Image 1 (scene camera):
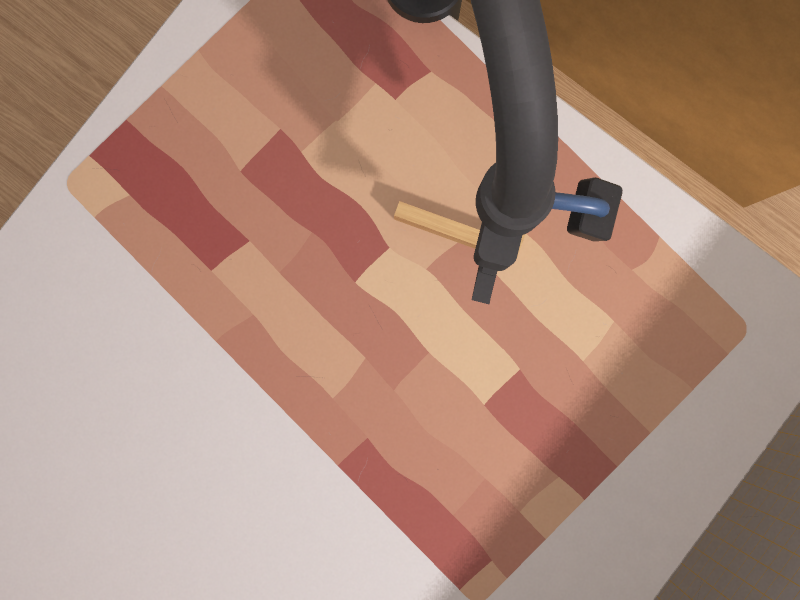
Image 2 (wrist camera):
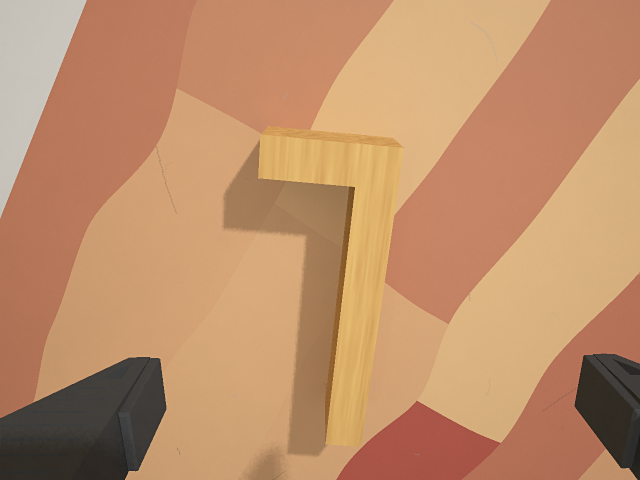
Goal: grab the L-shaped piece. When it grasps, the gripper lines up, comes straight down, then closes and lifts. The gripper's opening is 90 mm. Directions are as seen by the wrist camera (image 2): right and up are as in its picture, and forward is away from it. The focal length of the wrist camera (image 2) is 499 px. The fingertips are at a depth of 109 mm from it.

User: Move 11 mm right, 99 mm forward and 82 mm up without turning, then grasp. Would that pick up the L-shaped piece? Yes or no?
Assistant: No
